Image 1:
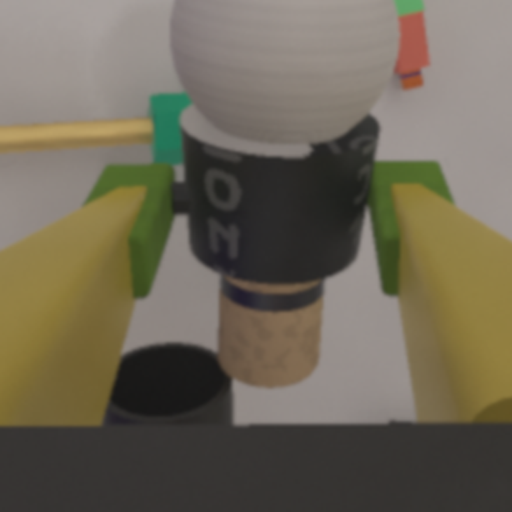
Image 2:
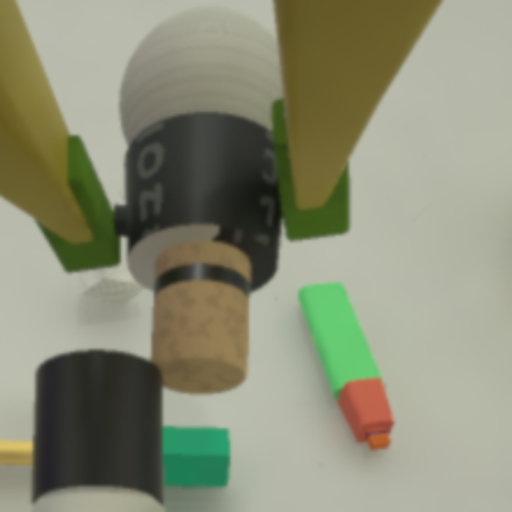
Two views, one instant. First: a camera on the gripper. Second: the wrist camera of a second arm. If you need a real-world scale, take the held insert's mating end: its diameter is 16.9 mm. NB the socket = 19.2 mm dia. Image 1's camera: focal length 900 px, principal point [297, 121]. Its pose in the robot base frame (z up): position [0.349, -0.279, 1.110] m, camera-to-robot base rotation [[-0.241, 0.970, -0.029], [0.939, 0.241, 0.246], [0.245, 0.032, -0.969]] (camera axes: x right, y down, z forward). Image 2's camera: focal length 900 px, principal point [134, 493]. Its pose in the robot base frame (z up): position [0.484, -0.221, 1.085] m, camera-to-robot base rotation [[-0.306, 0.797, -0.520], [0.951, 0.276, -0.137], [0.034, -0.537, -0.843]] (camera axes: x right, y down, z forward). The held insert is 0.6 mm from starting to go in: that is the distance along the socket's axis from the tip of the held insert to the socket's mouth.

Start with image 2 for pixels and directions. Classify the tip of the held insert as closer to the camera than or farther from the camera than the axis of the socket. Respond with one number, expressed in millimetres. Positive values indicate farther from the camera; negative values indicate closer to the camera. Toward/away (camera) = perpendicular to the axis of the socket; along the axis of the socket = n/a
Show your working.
Image 2: tip at [198, 377], socket at [99, 377]
Image 1: tip at [268, 358], socket at [165, 379]
Let g be the gap along the axis, d the offset away from image 2's camera, and s the offset to the right in image 2
s ≈ 17.1 mm
In image 2 it looks 0.3 mm out along the axis: 0.92 g - 0.4 d + 0.02 s = 0.3
In image 1 it looks 1.7 mm out along the axis: 0.83 g + 0.56 d + 0.02 s = 1.7
Solving: g = 0.6 mm, d = 1.5 mm
=> 1.5
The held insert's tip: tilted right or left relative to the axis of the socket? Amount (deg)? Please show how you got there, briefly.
Tip at [198, 377]
50 mm back along its center line: [206, 128]
If it were straight, that would be at [193, 131]
The difference has a component of 13.0 px right
At about 5.35 px/mm, that's 13.0 / 5.35 = 2.4 mm
Its rear end leans asin(2.4 / 50) = 3° that way, so its tip points left
=> Left, 3°
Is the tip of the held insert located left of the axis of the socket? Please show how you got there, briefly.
Tip at [198, 377], socket at [99, 377]
Gap along the axis ≈ 0.6 mm
Pushed straight in, it lands at [198, 380]
Its miss has a component of 99.7 px right
Scale that way ≈ 5.84 px/mm
Offset = 99.7 / 5.84 = 17.1 mm
=> No
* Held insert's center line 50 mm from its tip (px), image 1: [283, 67]
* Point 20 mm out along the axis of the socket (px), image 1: [159, 267]
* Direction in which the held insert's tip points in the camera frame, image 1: [-0.05, 0.95, 0.32]
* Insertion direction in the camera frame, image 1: [0.00, 0.95, 0.32]
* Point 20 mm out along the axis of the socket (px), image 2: [100, 272]
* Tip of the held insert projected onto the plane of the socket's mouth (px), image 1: [268, 361]
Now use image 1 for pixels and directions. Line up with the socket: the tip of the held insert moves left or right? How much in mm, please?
Left, 16.8 mm
